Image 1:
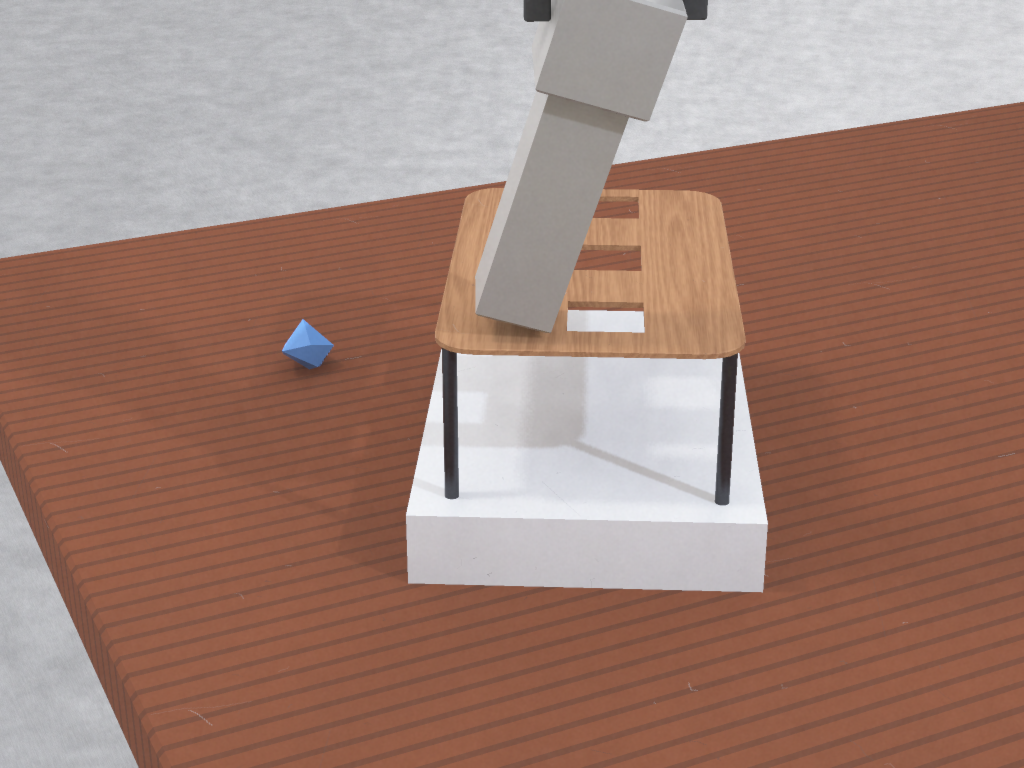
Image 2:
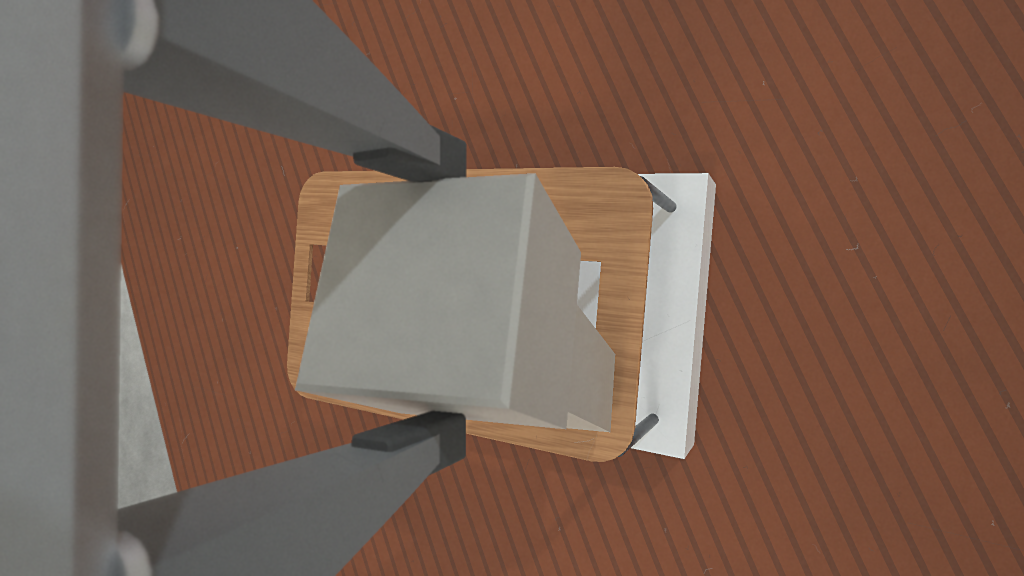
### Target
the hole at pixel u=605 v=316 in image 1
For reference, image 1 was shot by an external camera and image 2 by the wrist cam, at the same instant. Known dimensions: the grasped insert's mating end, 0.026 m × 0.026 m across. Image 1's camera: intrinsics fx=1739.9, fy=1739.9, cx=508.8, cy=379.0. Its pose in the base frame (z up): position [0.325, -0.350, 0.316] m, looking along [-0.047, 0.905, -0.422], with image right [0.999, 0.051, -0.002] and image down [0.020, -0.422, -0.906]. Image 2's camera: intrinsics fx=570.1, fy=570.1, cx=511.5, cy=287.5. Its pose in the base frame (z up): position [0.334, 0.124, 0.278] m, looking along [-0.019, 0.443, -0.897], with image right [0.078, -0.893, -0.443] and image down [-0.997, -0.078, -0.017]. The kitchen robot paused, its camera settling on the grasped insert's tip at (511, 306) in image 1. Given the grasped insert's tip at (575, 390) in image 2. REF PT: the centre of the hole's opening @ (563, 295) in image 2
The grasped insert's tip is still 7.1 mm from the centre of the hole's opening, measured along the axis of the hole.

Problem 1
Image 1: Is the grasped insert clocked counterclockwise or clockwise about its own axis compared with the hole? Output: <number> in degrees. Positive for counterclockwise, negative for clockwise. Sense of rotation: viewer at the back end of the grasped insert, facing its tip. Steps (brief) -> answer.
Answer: Across its tip, its midline runs from (477, 298) to (545, 315)
Matched to the hole, that would run from (477, 296) to (544, 316)
So it's rolled about 5° counterclockwise
Final answer: 5
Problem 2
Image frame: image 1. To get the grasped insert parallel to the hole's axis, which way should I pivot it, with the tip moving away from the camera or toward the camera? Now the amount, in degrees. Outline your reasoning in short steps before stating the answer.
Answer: If it were straight, the grasped insert would be seen about 67° from end-on
It's seen about 62° from end-on
Its back end leans 67 - 62 = 5° toward the camera, so its tip points away from the camera
Final answer: 5 degrees toward
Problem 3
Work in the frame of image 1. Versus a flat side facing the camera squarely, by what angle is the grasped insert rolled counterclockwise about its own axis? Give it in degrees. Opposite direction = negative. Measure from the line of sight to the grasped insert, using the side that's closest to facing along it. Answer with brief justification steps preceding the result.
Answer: Across its tip, its midline runs from (477, 298) to (545, 315)
Square to the camera, that would run from (478, 295) to (544, 318)
So it's rolled about 10° counterclockwise
Final answer: 10
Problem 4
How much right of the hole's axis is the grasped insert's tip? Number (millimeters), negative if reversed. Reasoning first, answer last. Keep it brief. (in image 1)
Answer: Tip at (511, 306), hole at (605, 316)
Gap along the axis ≈ 7.1 mm
Pushed straight in, it lands at (511, 326)
Its miss has a component of 94.1 px left
Scale that way ≈ 2.95 px/mm
Offset = 94.1 / 2.95 = 31.9 mm
Final answer: -31.9
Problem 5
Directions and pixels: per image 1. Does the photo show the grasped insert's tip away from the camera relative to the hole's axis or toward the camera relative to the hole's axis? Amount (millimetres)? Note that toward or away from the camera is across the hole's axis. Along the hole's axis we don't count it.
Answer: 9.4 mm toward
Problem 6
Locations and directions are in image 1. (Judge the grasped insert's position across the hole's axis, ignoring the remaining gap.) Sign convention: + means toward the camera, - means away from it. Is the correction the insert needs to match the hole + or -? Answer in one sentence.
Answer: The correction is -.
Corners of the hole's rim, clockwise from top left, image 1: (568, 301), (643, 302), (644, 332), (566, 331)
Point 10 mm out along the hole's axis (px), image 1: (606, 289)
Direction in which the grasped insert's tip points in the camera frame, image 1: [-0.29, 0.82, 0.50]
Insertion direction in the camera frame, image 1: [0.00, 0.91, 0.42]
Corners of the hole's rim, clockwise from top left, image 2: (533, 257), (601, 261), (595, 336), (527, 328)
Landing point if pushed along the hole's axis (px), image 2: (582, 387)
